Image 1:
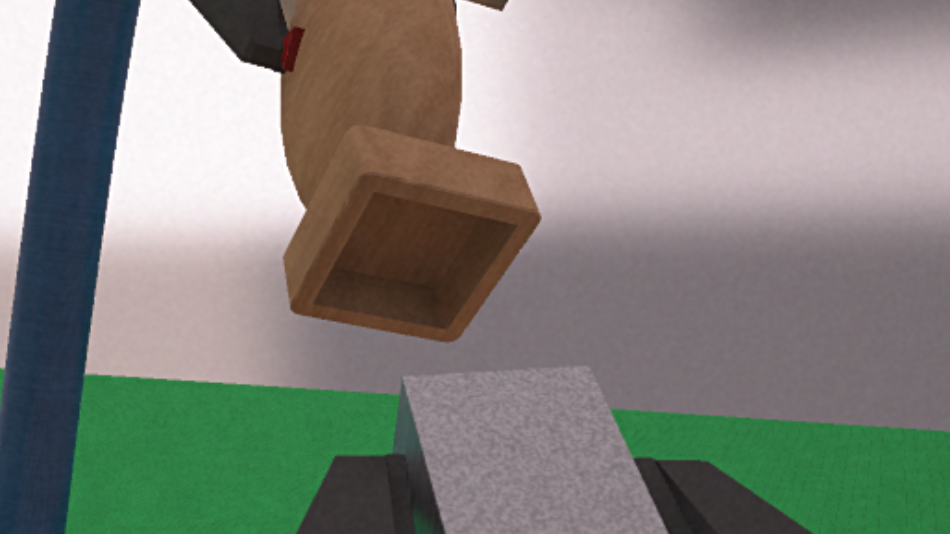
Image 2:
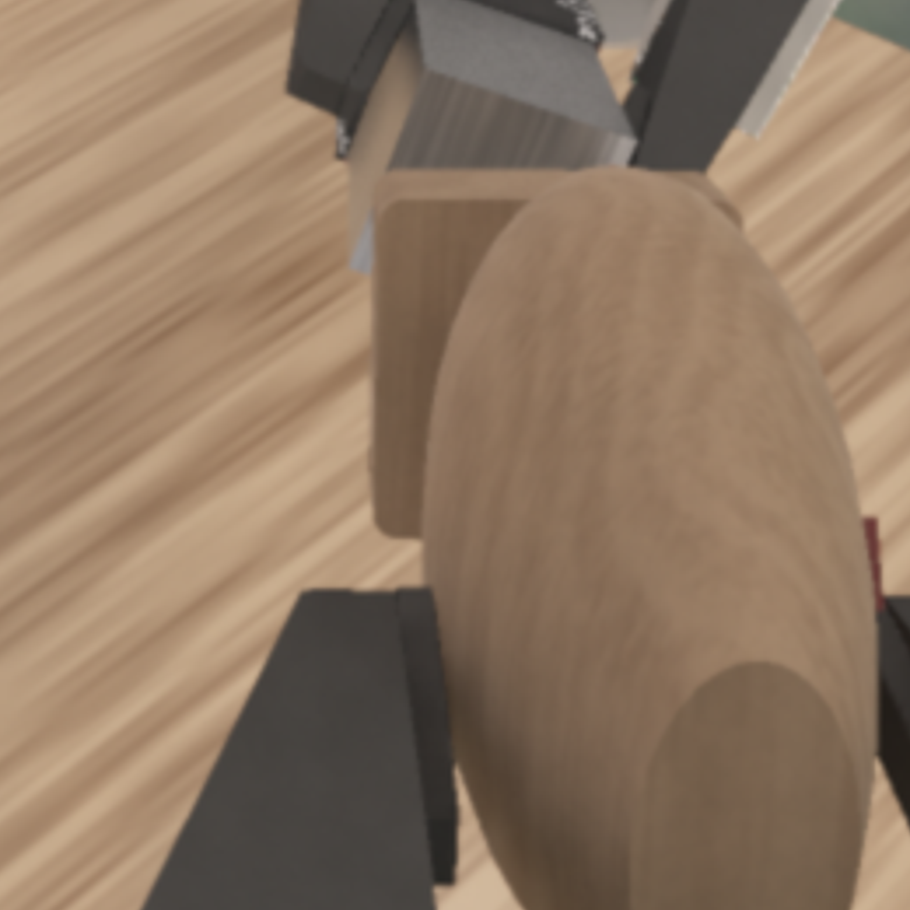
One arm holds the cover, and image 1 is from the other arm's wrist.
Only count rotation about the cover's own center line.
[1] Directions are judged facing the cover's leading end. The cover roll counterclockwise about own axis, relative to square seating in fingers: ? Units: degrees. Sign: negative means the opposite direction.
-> 0
